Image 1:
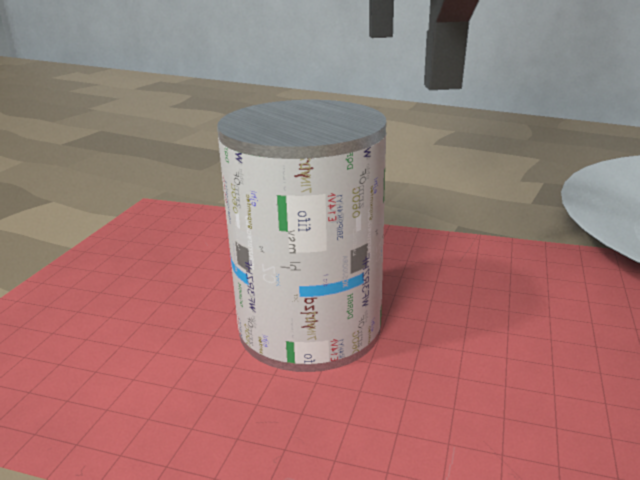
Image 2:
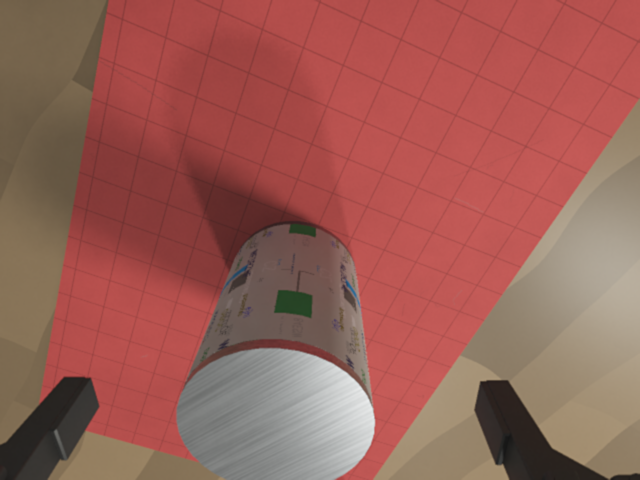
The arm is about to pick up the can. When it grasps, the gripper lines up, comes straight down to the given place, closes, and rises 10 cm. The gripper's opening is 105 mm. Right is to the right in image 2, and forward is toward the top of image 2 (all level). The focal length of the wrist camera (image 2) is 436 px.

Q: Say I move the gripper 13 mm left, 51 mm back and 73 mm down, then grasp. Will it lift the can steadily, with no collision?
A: Yes.
